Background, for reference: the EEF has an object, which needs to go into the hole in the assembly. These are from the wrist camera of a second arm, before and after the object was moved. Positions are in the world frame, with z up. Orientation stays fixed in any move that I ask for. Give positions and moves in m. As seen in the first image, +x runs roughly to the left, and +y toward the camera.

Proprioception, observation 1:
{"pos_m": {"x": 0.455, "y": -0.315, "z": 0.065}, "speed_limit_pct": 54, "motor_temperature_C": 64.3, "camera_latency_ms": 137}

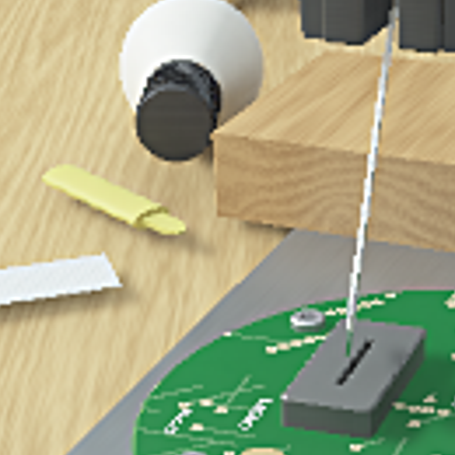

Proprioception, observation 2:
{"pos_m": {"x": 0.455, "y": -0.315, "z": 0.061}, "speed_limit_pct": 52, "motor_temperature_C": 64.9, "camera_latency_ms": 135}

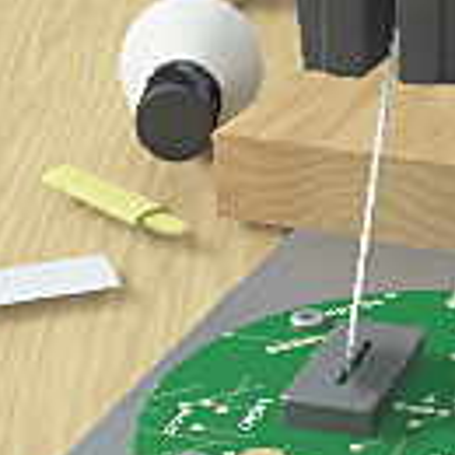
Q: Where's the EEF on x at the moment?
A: 0.455
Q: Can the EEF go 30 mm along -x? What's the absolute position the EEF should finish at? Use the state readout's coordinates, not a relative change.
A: {"x": 0.425, "y": -0.315, "z": 0.061}
